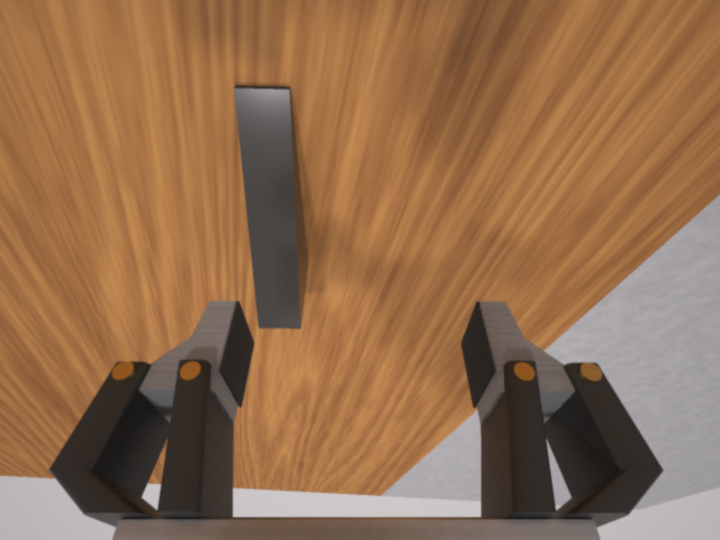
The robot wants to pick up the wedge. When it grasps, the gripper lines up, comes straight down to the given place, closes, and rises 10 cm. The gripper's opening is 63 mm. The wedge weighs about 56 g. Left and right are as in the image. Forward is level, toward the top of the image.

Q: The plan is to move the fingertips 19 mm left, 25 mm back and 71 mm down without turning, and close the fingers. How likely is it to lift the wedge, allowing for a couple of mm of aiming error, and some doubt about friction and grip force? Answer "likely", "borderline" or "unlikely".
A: unlikely

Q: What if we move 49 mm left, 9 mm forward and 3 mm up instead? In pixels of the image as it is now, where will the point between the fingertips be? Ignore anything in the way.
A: [171, 313]

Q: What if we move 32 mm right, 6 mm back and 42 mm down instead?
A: [445, 236]
